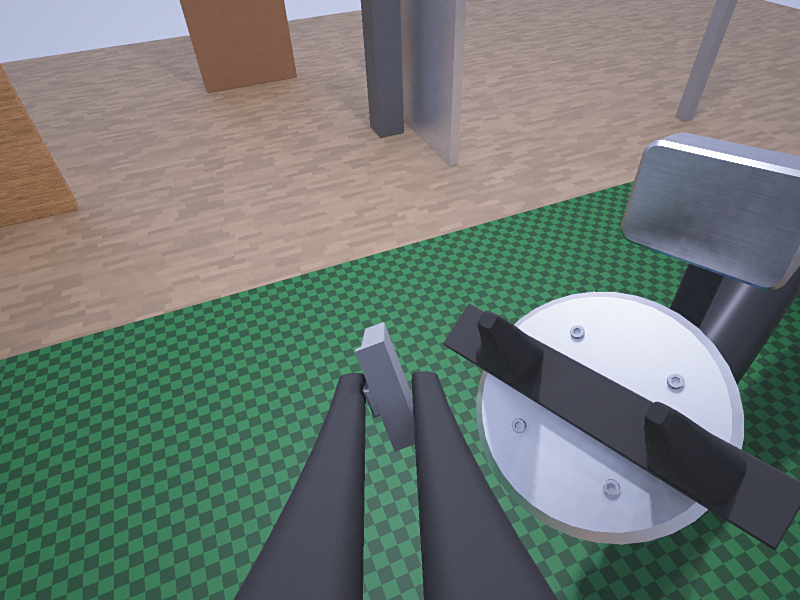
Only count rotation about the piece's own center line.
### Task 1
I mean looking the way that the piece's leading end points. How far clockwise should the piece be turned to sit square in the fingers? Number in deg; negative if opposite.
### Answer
+19

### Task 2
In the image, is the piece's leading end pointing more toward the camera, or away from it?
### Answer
Away
